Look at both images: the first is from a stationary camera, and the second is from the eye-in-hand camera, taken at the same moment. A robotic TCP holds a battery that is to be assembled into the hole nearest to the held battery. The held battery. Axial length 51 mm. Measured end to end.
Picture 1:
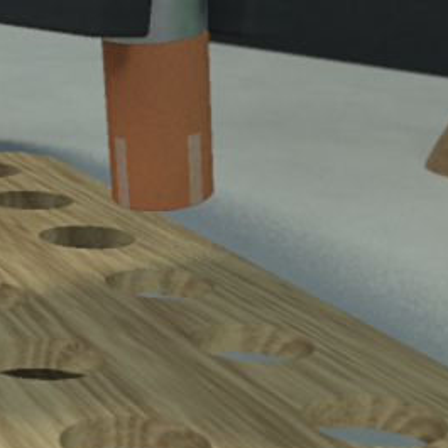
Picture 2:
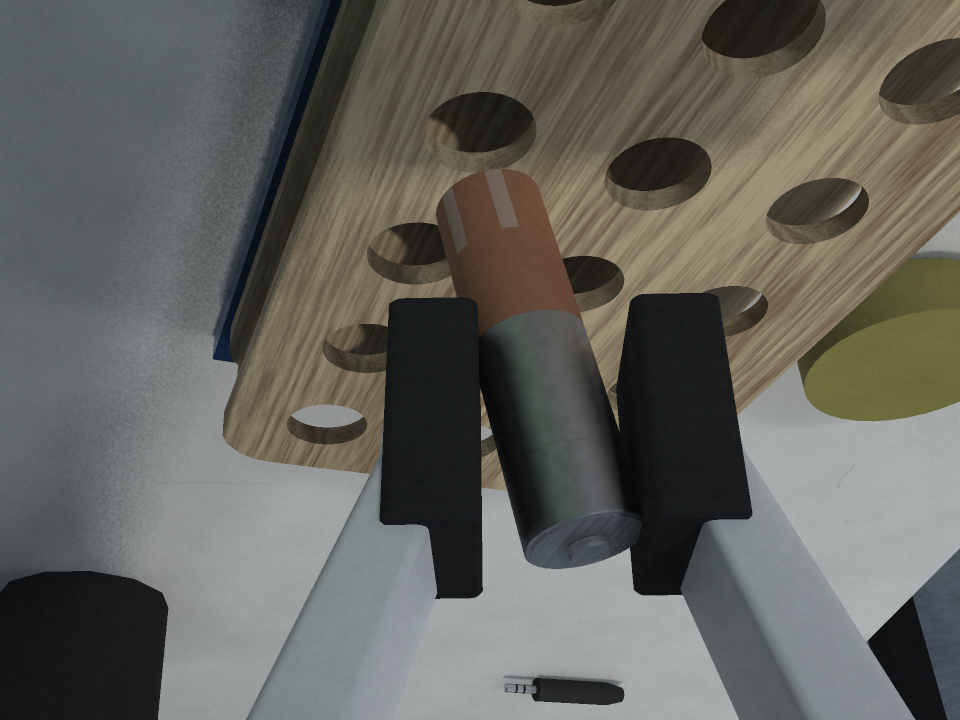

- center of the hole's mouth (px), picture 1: (159, 283)
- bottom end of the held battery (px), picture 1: (162, 196)
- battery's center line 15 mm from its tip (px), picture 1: (157, 91)
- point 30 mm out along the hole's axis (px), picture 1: (174, 71)
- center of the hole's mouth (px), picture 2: (480, 134)
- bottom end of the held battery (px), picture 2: (487, 204)
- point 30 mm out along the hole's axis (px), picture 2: (493, 308)
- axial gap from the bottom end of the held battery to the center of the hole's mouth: 13 mm
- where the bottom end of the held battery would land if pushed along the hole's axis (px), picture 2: (482, 135)
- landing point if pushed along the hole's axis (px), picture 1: (156, 282)
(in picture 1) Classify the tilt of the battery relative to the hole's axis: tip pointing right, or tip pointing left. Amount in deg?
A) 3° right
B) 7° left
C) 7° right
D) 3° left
C
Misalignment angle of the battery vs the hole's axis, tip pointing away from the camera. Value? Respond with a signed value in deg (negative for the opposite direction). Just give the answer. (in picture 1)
7
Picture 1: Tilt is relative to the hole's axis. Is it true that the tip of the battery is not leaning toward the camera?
Yes
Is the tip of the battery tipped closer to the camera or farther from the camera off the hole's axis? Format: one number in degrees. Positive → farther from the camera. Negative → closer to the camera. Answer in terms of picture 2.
-1
